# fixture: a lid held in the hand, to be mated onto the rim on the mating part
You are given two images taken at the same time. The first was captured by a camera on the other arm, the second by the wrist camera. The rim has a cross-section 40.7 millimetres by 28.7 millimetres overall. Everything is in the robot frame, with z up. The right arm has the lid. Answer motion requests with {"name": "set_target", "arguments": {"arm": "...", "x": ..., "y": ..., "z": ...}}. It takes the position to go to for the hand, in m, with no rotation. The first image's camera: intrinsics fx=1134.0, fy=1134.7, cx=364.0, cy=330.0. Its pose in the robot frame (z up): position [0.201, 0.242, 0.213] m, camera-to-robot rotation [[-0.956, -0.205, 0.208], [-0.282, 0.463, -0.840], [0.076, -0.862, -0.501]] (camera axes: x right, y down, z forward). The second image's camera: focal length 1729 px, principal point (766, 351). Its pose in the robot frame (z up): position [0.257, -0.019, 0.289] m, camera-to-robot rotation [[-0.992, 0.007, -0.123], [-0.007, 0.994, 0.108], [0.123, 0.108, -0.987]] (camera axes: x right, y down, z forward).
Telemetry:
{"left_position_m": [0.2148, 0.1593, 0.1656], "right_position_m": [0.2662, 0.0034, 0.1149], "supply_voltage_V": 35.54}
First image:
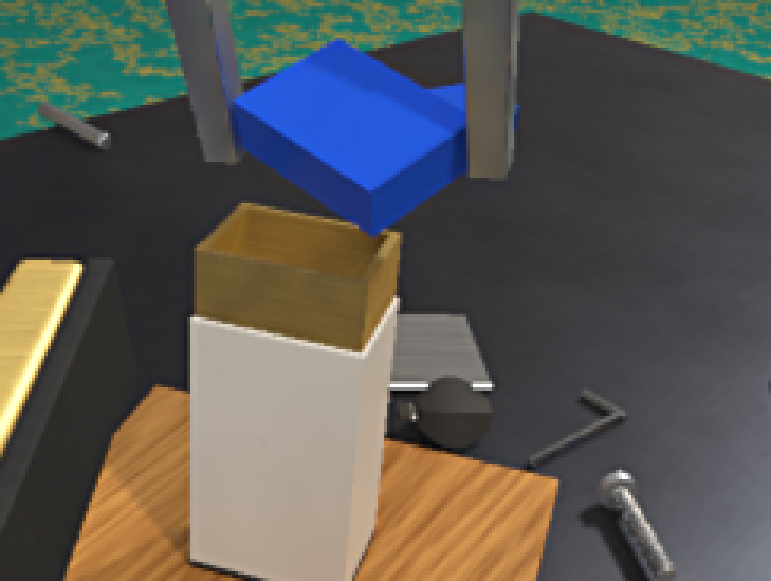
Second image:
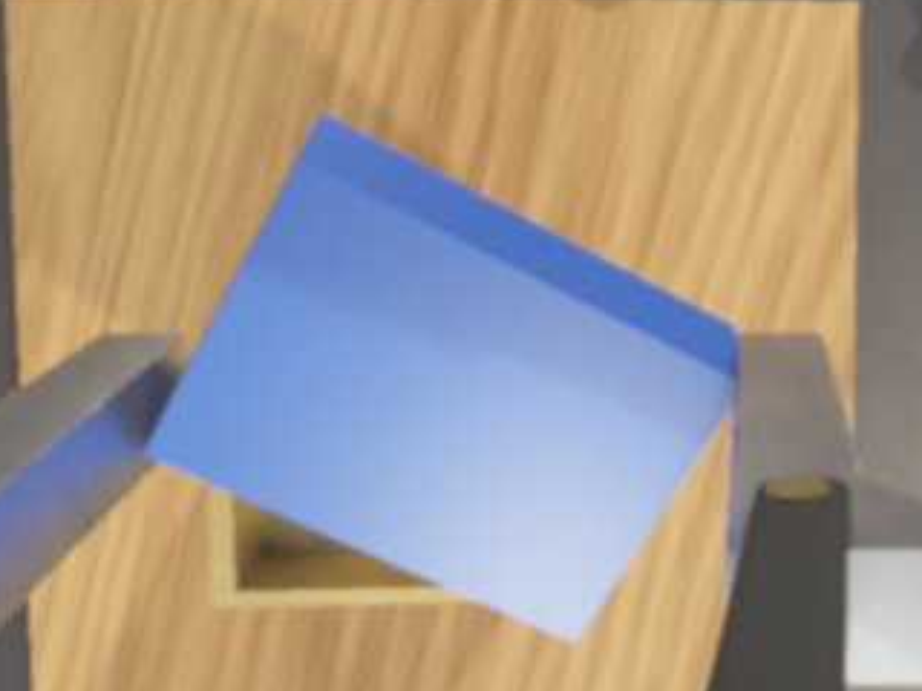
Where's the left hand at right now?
[0.2148, 0.1593, 0.1656]
